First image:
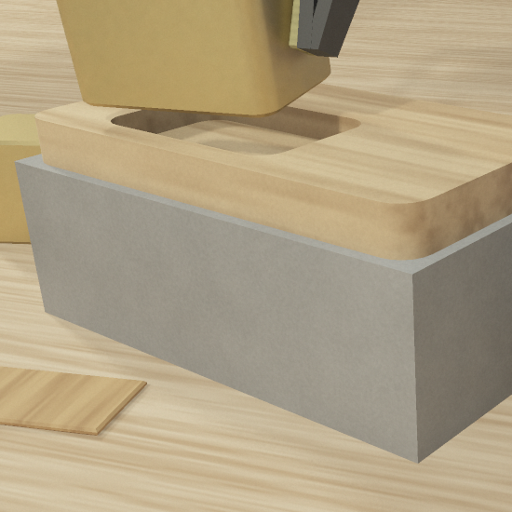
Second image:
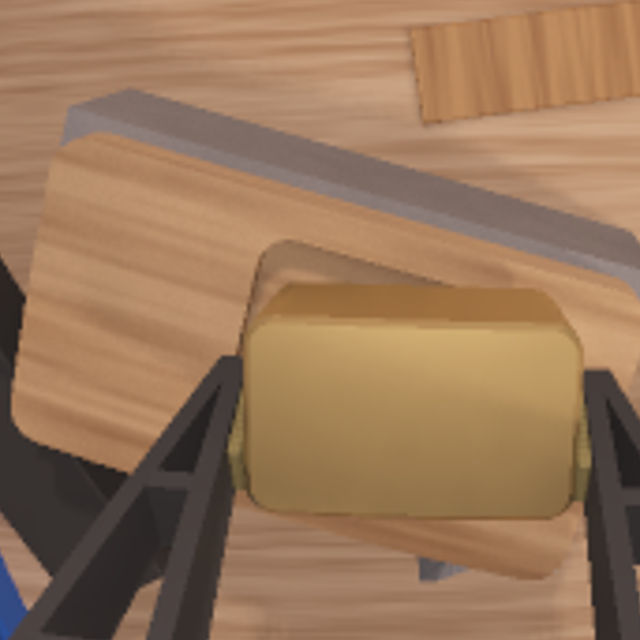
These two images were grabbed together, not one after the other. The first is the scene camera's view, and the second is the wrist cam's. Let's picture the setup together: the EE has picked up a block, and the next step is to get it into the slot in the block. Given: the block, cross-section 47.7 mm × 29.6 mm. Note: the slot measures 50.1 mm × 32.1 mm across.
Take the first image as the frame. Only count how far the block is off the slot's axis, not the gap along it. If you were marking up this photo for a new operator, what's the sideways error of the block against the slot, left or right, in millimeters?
Left, 4.7 mm

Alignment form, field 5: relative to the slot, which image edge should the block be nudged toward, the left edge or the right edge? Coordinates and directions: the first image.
Right edge

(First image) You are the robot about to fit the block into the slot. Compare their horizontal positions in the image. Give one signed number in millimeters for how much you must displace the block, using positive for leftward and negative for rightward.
-4.7 mm

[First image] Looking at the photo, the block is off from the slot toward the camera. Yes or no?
No

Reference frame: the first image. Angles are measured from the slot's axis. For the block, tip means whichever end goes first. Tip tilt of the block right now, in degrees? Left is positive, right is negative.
-5°

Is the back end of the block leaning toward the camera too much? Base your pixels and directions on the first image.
Yes
